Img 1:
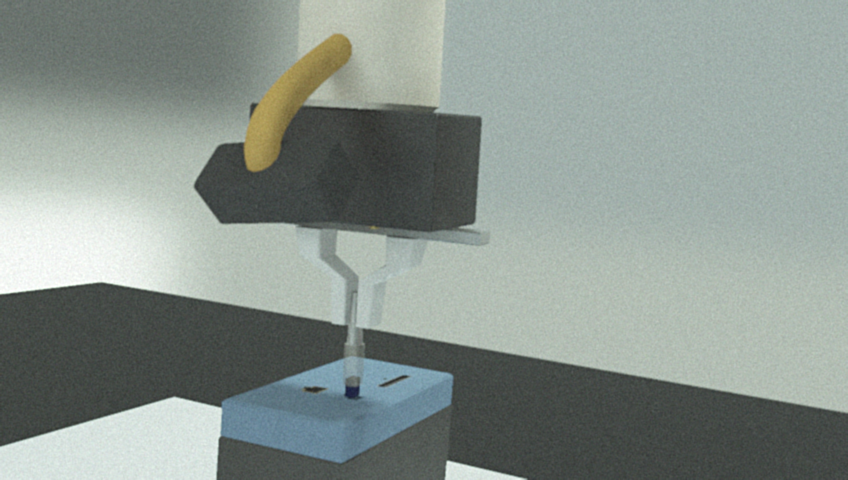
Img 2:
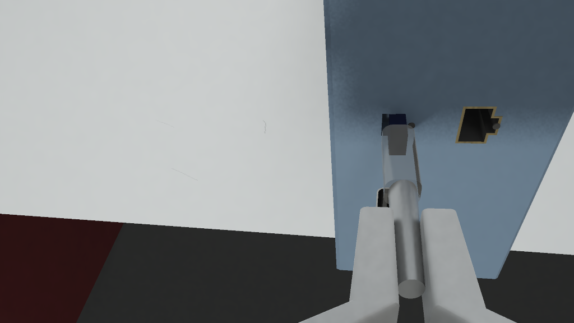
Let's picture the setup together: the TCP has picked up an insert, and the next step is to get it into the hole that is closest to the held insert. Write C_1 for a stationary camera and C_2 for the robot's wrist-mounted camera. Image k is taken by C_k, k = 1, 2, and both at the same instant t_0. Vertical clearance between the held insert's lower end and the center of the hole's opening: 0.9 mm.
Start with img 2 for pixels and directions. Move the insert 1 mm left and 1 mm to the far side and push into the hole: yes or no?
Yes. It's already straight, so go ahead.
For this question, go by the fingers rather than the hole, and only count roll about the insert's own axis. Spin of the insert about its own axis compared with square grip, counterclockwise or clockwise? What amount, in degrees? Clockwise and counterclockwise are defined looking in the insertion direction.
0°
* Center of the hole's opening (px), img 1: (355, 397)
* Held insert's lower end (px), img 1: (352, 396)
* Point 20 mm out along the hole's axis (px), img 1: (358, 357)
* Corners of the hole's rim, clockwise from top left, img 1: (346, 398), (354, 395), (364, 396), (356, 400)
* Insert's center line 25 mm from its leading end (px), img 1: (354, 346)
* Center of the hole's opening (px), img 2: (391, 125)
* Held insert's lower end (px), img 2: (396, 123)
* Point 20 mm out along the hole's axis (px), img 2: (394, 176)
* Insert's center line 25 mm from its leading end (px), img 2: (402, 189)
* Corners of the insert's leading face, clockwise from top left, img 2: (389, 113), (405, 113), (403, 133), (387, 133)
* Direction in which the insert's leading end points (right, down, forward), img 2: [0.11, -0.70, 0.71]
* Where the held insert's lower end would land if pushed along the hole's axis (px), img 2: (396, 121)
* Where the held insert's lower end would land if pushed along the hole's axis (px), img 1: (352, 397)
